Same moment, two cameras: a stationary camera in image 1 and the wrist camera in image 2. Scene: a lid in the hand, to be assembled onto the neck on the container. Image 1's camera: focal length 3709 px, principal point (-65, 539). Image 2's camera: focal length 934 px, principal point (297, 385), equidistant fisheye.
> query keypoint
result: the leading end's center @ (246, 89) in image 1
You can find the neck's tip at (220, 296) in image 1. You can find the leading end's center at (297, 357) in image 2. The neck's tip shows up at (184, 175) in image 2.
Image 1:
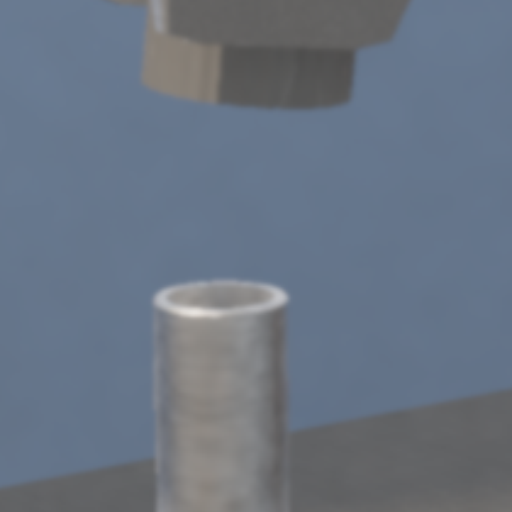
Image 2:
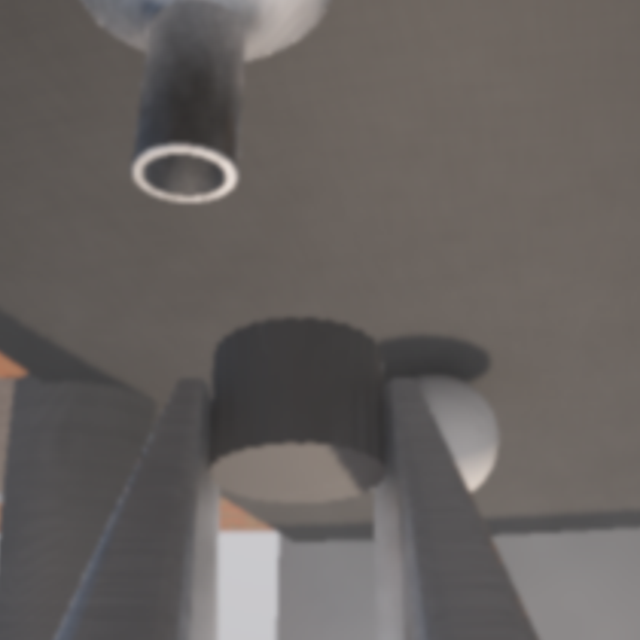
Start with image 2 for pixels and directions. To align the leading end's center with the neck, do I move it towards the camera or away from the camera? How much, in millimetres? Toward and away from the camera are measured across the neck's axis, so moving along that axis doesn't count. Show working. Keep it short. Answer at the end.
Image 2: leading end at (297, 357), neck at (184, 175)
Image 1: leading end at (246, 89), neck at (220, 296)
Let g be the gap along the axis, d the offset away from image 2's camera, and s the offset to the right in image 2
s ≈ 12.1 mm
In image 2 it looks 16.2 mm out along the axis: 0.85 g + 0.52 d - 0.04 s = 16.2
In image 1 it looks 2.2 mm across the axis (right is positive): -0.97 d + 0.24 s = 2.2
Solving: g = 19.2 mm, d = 0.7 mm
=> 0.7 mm towards
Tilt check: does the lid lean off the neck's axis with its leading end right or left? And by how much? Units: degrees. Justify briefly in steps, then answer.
Leading end at (297, 357)
10 mm back along its center line: (298, 456)
If it were straight, that would be at (295, 460)
The difference has a component of 1.3 px right
At about 10.94 px/mm, that's 1.3 / 10.94 = 0.1 mm
Its tail end leans asin(0.1 / 10) = 1° that way, so its leading end points left
=> 1 degree left
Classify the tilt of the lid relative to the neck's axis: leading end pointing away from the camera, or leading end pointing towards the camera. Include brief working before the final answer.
If it were straight, the lid would be seen about 70° from end-on
It's seen about 63° from end-on
Its tail end leans 70 - 63 = 7° towards the camera, so its leading end points away from the camera
=> away
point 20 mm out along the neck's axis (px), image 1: (216, 51)
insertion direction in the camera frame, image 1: [0.04, 0.96, 0.29]
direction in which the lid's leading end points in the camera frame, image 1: [-0.07, 0.96, 0.28]
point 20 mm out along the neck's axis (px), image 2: (169, 359)
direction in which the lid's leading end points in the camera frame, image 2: [0.00, -0.91, 0.42]
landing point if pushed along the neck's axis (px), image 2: (301, 185)
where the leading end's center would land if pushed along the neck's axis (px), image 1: (248, 331)
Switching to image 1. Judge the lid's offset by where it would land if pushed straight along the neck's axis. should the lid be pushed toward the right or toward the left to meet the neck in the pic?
toward the left
